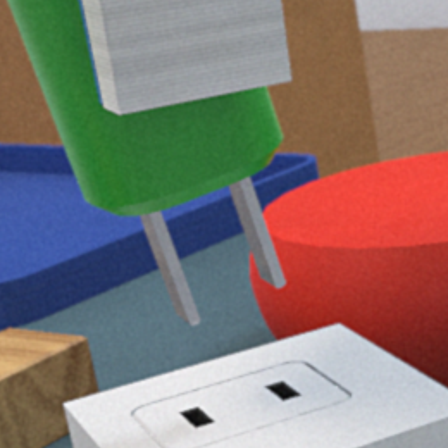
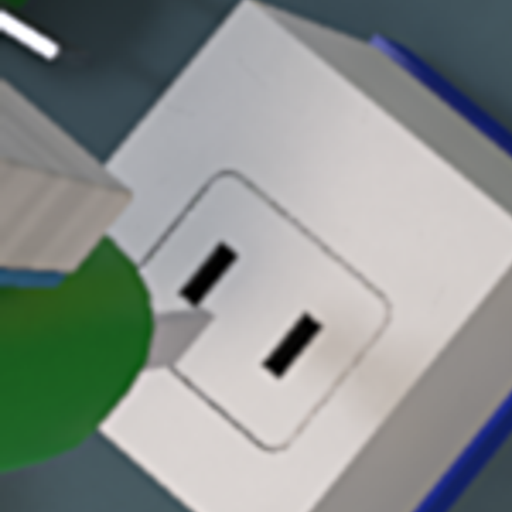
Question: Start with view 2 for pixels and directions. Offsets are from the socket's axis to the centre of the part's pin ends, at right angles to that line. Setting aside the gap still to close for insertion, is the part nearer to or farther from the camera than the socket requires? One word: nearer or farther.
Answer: farther
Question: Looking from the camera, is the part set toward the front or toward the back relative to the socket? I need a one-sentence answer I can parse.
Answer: It is set toward the back.
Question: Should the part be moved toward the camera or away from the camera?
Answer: toward the camera
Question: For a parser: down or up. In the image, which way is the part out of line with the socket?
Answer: up
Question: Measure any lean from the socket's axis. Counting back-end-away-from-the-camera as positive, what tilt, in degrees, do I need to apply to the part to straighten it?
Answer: 7.1 degrees
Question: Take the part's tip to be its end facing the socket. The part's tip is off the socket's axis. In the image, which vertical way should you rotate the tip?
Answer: Down
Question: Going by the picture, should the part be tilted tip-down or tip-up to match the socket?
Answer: tip-down
